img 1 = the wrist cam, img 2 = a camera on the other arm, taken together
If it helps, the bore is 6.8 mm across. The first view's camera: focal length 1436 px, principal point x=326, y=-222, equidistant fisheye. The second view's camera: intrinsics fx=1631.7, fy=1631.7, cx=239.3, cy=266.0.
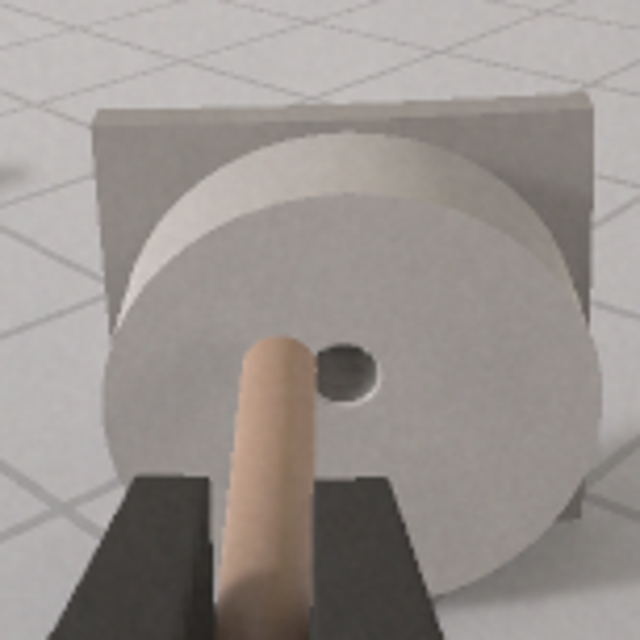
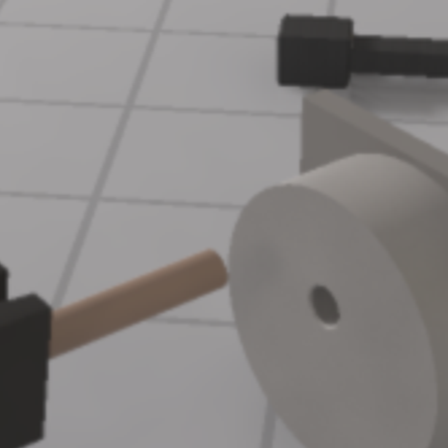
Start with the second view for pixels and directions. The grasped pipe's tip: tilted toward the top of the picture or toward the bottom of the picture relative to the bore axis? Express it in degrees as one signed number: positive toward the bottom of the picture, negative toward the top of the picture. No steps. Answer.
0
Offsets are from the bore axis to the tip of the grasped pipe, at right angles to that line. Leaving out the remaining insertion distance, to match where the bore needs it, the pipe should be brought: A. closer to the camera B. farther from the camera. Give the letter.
B
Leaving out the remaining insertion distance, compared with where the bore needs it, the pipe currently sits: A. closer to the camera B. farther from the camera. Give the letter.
A
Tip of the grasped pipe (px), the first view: x=279, y=367
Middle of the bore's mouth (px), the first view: x=343, y=376
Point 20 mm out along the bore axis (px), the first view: x=346, y=486
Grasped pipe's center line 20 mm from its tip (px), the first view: x=271, y=497
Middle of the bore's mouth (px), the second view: x=323, y=306
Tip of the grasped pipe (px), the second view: x=214, y=268
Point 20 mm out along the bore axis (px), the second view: x=224, y=350
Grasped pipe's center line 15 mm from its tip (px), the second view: x=133, y=301
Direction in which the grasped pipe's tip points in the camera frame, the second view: [0.79, -0.32, 0.53]
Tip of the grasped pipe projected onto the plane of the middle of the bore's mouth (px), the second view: x=303, y=232
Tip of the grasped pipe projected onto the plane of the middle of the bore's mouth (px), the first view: x=285, y=279
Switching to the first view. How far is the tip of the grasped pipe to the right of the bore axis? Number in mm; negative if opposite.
-5.9
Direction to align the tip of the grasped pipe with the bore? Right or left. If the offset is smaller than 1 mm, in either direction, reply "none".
Right
